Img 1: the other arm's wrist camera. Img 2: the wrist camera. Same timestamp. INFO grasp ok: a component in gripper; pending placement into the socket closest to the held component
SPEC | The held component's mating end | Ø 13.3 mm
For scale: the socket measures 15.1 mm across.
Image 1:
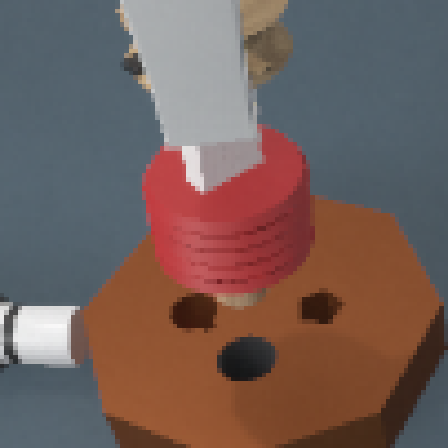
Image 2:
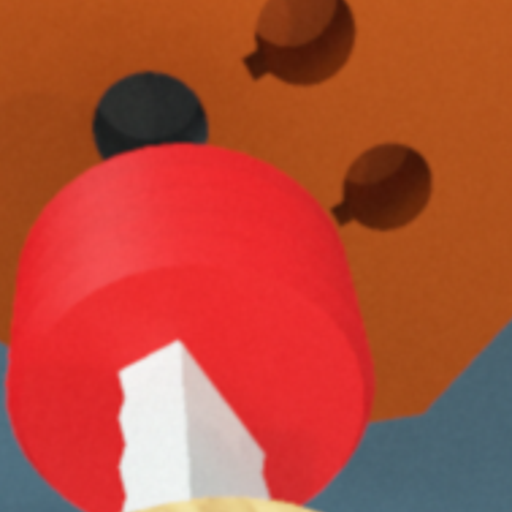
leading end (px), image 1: (241, 288)
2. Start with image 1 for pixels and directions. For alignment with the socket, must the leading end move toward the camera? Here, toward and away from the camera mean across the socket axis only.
yes
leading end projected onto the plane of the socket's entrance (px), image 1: (258, 348)
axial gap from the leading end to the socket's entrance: 22.0 mm
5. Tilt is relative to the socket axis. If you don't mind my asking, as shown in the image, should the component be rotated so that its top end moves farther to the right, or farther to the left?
Its top end should move 5.2° farther to the left.
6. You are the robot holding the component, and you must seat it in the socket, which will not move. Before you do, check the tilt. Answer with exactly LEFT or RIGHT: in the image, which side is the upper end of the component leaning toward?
RIGHT
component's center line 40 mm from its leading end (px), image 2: (196, 435)
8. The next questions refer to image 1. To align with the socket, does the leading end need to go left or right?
left
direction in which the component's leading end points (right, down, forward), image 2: [-0.10, -0.68, 0.72]
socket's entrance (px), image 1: (246, 358)
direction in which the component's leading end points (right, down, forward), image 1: [0.06, 0.83, 0.55]
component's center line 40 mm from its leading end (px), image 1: (223, 157)
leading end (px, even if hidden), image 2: (180, 223)
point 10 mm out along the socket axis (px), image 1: (238, 332)
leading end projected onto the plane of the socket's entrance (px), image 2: (172, 153)
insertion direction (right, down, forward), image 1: [0.15, 0.83, 0.54]
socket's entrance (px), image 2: (150, 130)
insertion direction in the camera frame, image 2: [-0.12, -0.61, 0.78]
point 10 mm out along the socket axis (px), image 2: (153, 159)
